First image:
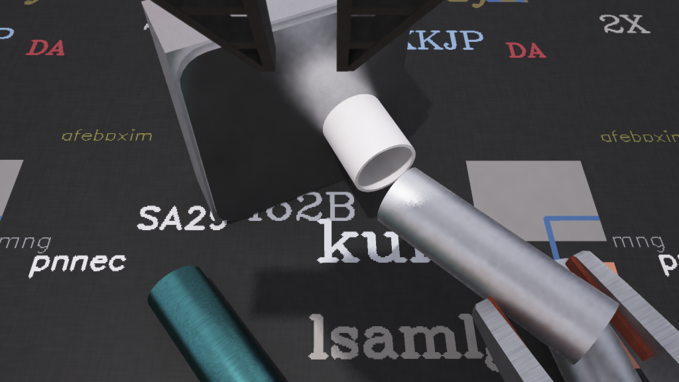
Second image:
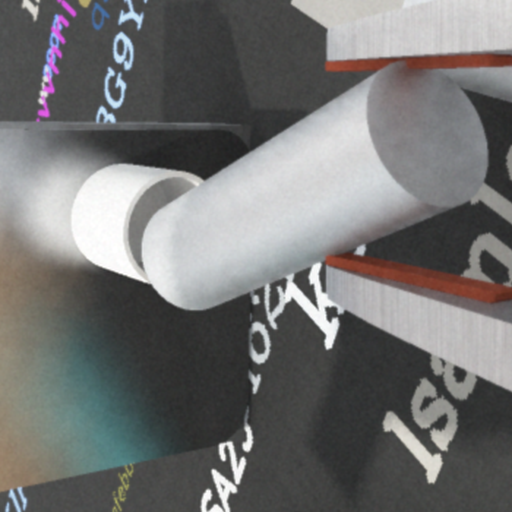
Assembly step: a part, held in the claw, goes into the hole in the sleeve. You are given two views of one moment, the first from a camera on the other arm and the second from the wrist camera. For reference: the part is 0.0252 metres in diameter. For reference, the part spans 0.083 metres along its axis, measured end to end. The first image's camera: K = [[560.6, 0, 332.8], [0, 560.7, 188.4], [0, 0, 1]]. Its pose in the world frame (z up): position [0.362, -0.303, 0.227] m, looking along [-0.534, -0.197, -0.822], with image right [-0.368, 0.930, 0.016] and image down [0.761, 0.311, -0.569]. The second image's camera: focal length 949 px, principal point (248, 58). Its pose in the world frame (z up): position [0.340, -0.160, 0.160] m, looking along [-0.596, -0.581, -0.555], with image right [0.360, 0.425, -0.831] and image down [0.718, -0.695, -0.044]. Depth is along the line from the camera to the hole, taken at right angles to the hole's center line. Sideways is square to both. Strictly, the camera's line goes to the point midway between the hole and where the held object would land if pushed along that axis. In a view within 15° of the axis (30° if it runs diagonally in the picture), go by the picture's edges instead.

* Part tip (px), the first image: (398, 195)
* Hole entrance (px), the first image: (385, 168)
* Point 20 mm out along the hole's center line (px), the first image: (410, 206)
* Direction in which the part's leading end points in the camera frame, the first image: [-0.74, -0.55, 0.39]
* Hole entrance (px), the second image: (174, 229)
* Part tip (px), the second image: (192, 254)
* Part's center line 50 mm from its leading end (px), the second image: (315, 190)
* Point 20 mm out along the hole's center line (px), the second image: (218, 239)
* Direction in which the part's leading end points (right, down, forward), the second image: [-0.51, 0.40, 0.76]
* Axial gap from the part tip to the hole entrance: 1.6 cm
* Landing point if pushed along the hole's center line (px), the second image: (159, 245)
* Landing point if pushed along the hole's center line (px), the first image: (378, 165)

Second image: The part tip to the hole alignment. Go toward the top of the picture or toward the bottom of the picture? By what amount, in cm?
Up, 0.5 cm

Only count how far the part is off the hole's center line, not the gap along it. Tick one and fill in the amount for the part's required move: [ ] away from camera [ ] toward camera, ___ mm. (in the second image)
Away from camera, 3 mm

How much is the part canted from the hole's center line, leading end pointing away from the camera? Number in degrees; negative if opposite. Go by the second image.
7

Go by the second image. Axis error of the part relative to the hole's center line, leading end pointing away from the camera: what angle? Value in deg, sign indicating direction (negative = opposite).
7
